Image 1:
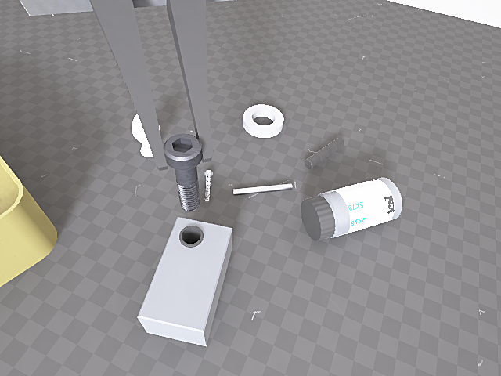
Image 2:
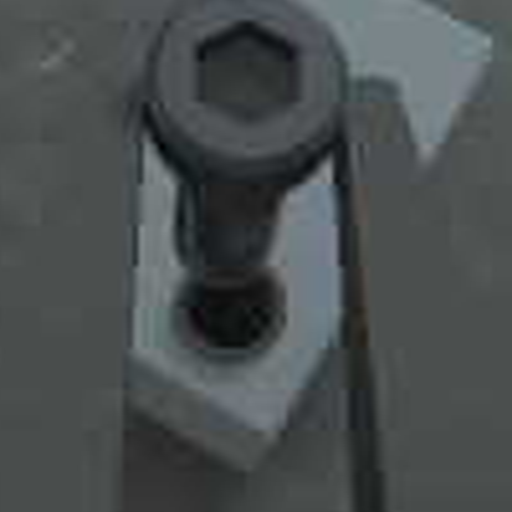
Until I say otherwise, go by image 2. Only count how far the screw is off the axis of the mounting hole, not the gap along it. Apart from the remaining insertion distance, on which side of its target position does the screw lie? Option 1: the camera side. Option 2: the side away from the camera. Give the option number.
1
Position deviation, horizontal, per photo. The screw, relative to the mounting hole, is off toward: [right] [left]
Left
